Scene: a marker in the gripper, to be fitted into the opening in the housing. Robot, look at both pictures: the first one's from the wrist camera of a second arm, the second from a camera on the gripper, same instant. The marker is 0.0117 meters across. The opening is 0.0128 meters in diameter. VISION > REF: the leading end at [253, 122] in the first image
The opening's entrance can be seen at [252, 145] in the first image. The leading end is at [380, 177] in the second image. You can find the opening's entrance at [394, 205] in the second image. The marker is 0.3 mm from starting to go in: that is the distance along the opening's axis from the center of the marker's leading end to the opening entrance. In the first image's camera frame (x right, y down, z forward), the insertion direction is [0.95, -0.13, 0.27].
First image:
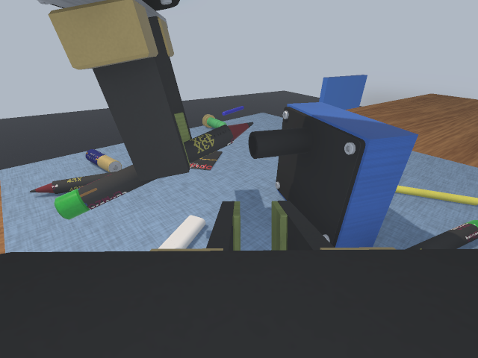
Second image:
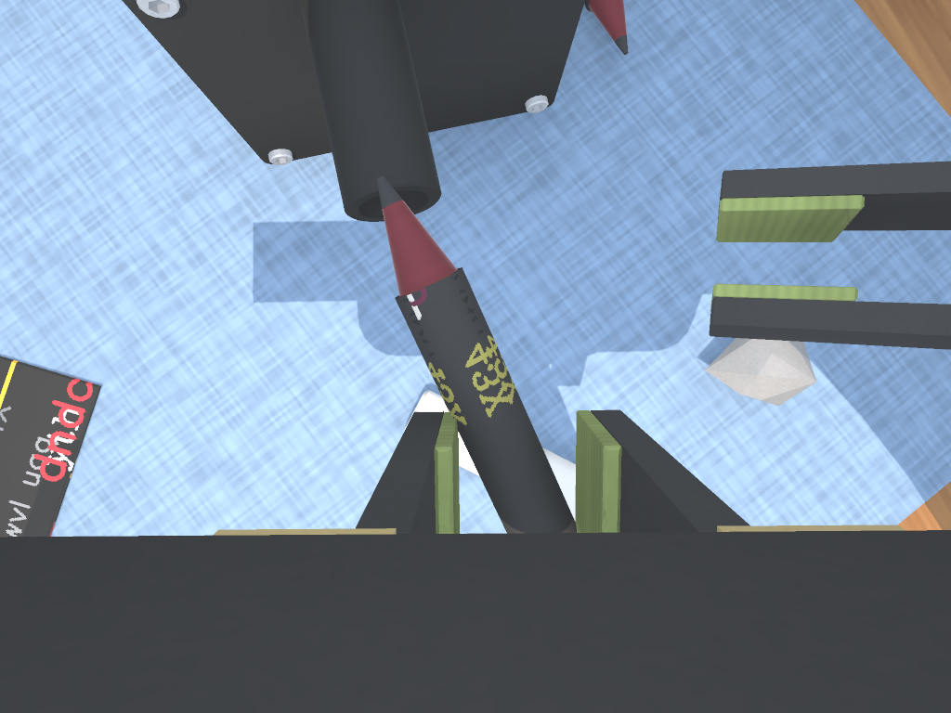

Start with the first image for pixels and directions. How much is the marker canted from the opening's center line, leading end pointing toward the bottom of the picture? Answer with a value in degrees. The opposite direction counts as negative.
-18
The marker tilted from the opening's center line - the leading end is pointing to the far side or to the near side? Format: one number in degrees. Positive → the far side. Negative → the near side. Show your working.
If it were straight, the marker would be seen about 70° from end-on
It's seen about 63° from end-on
Its rear end leans 70 - 63 = 7° to the near side, so its leading end points to the far side
Answer: 7
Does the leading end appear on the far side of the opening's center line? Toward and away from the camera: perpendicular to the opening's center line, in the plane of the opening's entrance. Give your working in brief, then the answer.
The first image: leading end at [253, 122], opening at [252, 145]
The second image: leading end at [380, 177], opening at [394, 205]
Let g be the gap along the axis, d the offset away from the first image's camera, and s the offset downward in the first image
s ≈ -13.7 mm
In the first image it looks -1.4 mm out along the axis: 0.94 g + 0.34 d + 0.02 s = -1.4
In the second image it looks -1.2 mm across the axis (right is positive): -0.92 d + 0.38 s = -1.2
Solving: g = 0.4 mm, d = -4.4 mm
Answer: No
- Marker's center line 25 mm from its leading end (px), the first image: [217, 139]
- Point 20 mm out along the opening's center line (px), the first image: [222, 148]
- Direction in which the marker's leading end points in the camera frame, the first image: [0.84, -0.45, 0.31]
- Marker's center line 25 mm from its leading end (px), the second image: [448, 325]
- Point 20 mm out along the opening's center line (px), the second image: [417, 314]
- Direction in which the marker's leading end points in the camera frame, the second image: [-0.41, -0.89, -0.21]
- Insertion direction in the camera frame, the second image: [-0.22, -0.97, 0.05]
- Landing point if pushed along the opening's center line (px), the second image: [379, 175]
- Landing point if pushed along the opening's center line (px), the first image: [253, 122]
